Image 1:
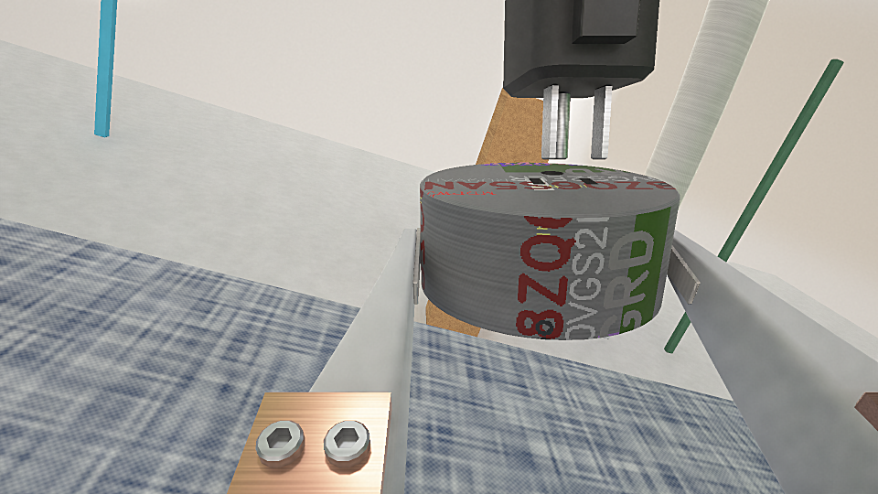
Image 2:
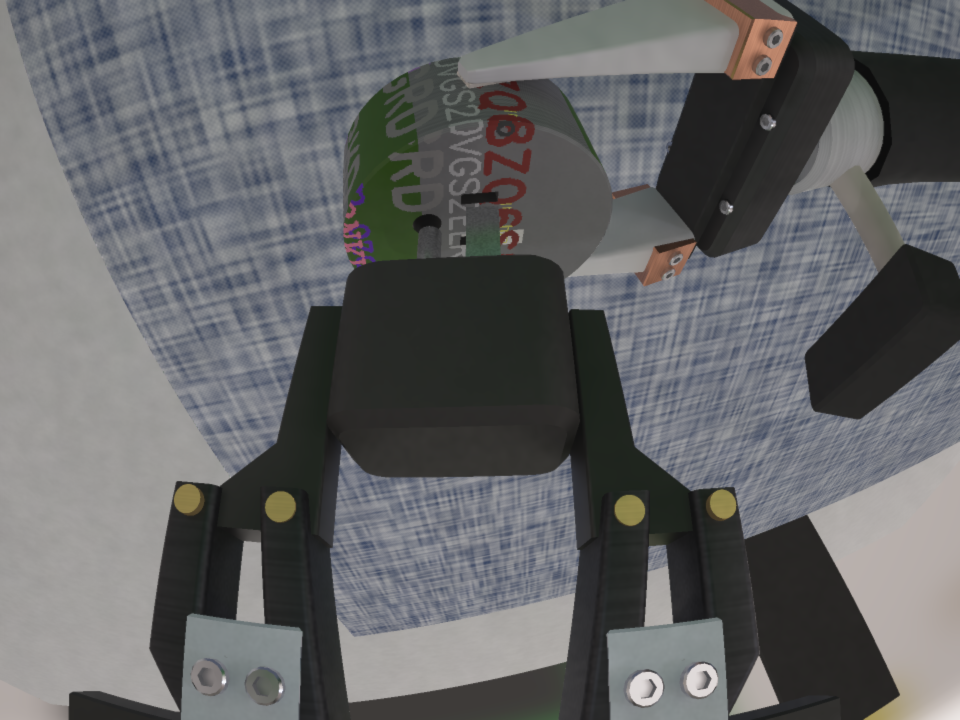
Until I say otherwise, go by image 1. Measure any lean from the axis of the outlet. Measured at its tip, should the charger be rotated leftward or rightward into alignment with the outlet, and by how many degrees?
Leftward, 2°

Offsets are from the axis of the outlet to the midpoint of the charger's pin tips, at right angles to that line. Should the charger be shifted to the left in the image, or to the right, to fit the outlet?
It should be shifted to the left.

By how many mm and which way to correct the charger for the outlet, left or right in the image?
1.8 mm left

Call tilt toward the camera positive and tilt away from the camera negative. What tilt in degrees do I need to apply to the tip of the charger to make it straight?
-9°

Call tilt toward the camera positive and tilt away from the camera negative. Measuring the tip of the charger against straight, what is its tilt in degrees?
+9°

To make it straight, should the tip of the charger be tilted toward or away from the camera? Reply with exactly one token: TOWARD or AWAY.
AWAY
